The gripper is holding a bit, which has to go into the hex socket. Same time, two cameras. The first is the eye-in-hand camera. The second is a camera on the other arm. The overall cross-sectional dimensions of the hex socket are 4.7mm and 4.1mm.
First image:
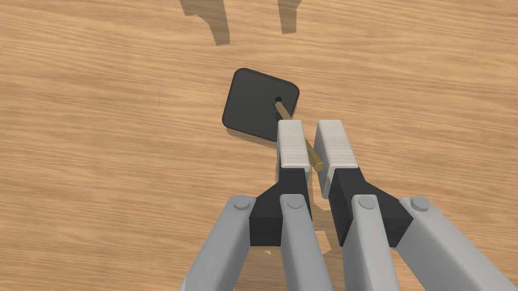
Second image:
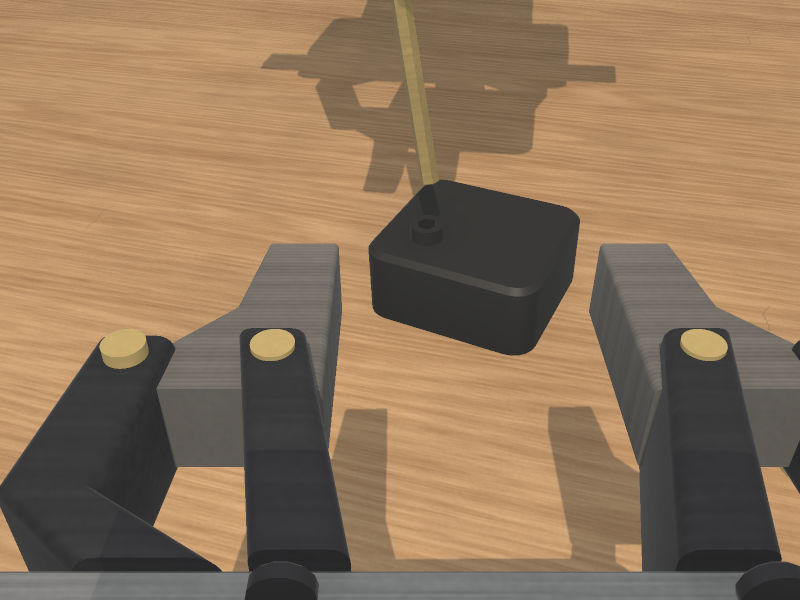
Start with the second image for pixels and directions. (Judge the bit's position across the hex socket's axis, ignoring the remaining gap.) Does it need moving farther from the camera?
No.

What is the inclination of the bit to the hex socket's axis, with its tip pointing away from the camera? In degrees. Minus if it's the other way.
-13

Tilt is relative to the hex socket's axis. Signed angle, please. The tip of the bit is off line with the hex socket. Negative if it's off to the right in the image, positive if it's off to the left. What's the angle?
-8°
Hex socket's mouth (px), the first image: [278, 100]
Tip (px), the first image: [278, 105]
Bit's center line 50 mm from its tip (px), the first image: [304, 145]
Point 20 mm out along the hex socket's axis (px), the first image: [280, 104]
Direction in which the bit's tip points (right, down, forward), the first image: [-0.16, -0.47, 0.87]
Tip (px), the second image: [429, 182]
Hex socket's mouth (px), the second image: [426, 223]
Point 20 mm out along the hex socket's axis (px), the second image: [425, 148]
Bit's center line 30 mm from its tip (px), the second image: [408, 49]
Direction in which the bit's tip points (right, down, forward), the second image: [0.17, 0.89, 0.42]
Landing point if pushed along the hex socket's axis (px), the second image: [430, 220]
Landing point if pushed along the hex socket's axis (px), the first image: [277, 102]

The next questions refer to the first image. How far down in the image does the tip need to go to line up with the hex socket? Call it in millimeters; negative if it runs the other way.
-1.5

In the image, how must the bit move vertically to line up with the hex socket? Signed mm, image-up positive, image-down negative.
+1.5 mm
